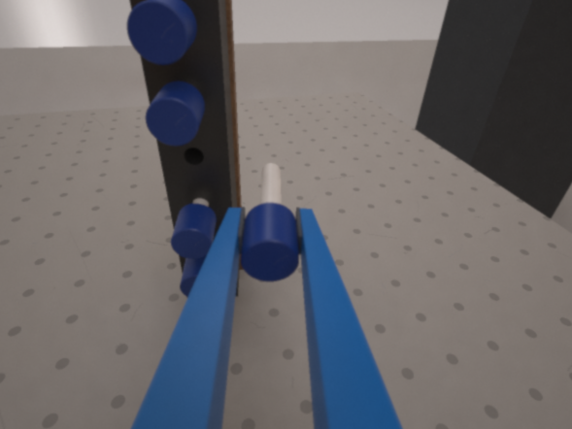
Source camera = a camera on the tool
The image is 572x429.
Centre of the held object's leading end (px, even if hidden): (271, 170)
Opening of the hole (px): (193, 156)
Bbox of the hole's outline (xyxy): [183, 147, 203, 164]
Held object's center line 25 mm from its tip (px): (270, 202)
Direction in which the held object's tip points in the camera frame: [-0.04, -0.57, 0.82]
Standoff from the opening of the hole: 15.3 mm
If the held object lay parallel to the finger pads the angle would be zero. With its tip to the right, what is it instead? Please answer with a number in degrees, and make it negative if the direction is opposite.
0
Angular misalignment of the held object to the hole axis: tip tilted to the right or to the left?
Right
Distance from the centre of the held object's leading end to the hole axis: 35.9 mm
